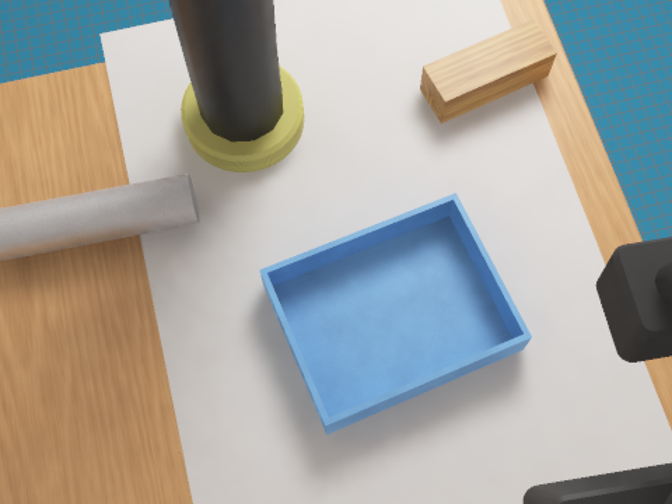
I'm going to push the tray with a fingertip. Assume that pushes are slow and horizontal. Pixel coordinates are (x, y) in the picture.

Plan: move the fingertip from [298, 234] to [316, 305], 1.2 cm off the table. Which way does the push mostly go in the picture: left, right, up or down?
down

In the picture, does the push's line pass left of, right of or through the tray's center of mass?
Left of it

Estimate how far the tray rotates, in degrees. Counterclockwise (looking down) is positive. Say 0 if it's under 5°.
22
